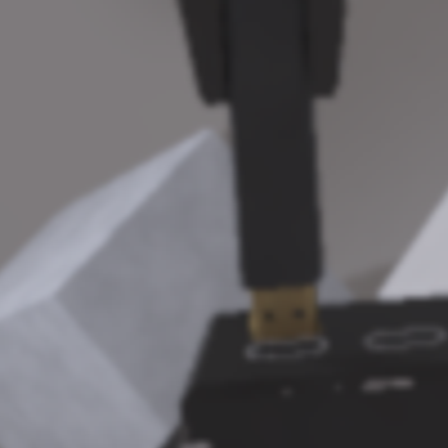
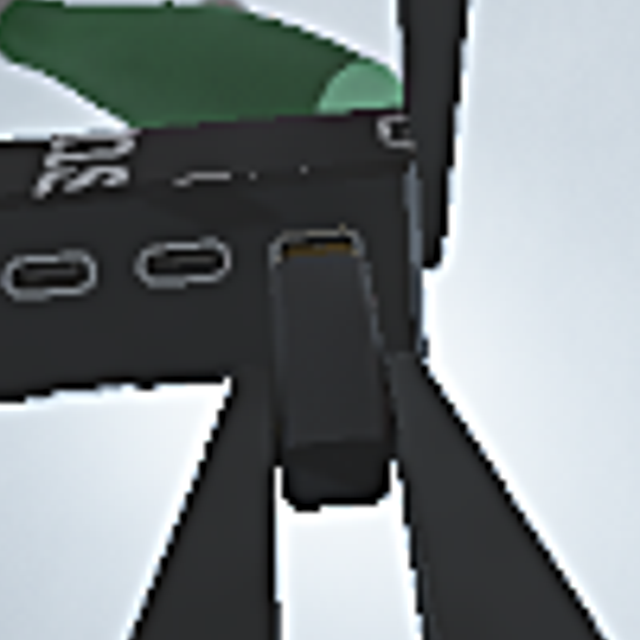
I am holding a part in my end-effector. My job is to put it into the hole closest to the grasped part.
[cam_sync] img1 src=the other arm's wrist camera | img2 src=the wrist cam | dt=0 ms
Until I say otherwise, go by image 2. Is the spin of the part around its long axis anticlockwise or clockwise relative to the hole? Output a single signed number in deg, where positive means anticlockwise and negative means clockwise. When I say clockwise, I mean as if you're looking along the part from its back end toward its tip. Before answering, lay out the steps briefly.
Across its tip, its midline runs from (280, 259) to (353, 252)
Matched to the hole, that would run from (280, 259) to (353, 252)
So it's rolled about 0°
Final answer: 0
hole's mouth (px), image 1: (286, 348)
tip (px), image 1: (286, 336)
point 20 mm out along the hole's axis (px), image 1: (277, 187)
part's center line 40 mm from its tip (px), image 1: (266, 15)
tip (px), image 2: (317, 256)
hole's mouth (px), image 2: (316, 250)
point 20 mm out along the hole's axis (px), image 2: (324, 330)
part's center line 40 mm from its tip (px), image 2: (334, 440)
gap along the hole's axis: 1.5 mm
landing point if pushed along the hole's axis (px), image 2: (316, 250)
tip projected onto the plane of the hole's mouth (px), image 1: (286, 348)
